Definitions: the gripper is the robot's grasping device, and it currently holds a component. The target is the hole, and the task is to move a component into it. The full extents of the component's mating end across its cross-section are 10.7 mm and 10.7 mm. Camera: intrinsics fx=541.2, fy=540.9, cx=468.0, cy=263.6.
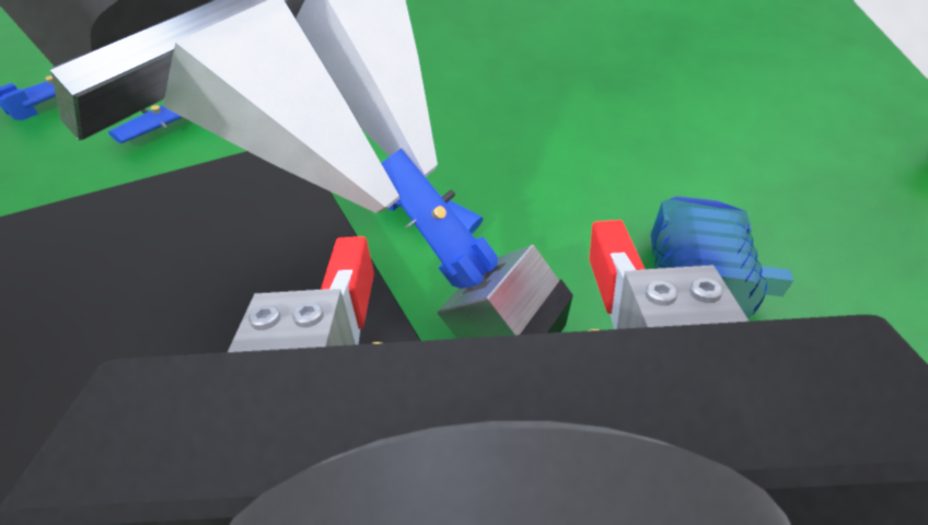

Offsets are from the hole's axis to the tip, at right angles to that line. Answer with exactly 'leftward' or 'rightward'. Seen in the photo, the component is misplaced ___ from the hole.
leftward
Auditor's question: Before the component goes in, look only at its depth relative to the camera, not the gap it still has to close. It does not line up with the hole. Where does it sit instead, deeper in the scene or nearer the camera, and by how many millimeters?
Deeper in the scene, 2.3 mm
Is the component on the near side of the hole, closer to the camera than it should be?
No
